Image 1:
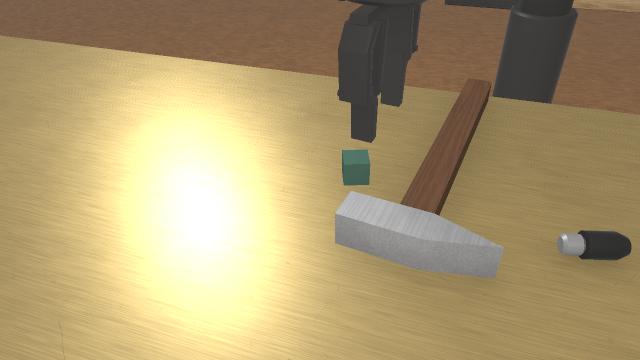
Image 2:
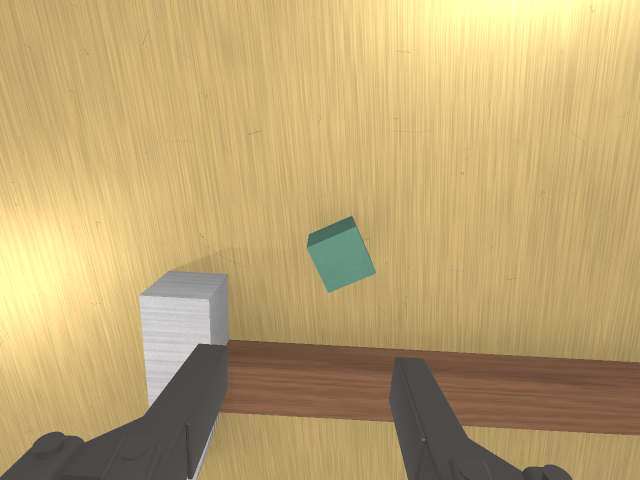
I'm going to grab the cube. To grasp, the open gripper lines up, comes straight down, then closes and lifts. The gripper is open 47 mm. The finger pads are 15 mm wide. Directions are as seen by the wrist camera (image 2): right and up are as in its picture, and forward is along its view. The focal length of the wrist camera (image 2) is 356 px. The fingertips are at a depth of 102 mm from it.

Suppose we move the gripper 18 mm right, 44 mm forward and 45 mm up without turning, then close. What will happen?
It slips out as the fingers close.

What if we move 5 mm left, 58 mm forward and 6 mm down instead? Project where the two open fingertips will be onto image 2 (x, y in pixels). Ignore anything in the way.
[250, 335] and [354, 342]

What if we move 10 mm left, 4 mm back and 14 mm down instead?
[188, 421] and [358, 433]

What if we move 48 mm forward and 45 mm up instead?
[257, 220] and [368, 228]

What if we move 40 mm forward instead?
[253, 331] and [371, 339]

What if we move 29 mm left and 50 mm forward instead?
[190, 325] and [300, 333]

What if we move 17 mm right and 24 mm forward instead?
[293, 343] and [425, 352]

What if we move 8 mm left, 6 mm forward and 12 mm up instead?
[205, 322] and [360, 333]
